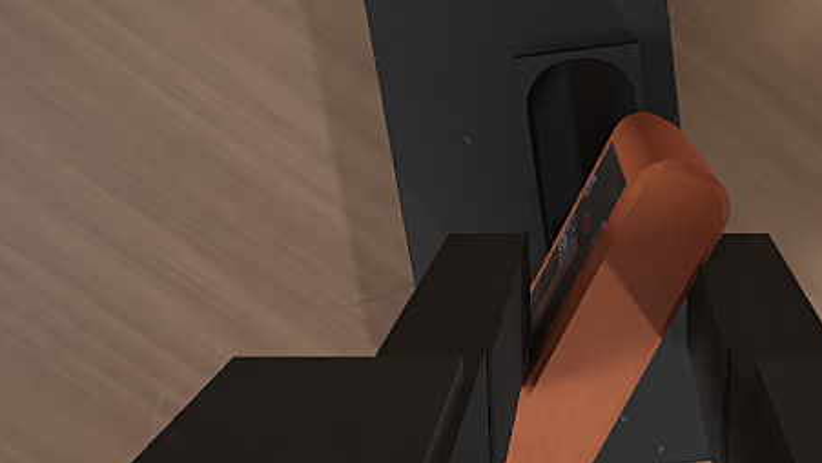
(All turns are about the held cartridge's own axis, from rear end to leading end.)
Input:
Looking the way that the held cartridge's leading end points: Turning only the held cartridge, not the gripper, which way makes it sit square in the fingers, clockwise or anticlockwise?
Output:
Anticlockwise
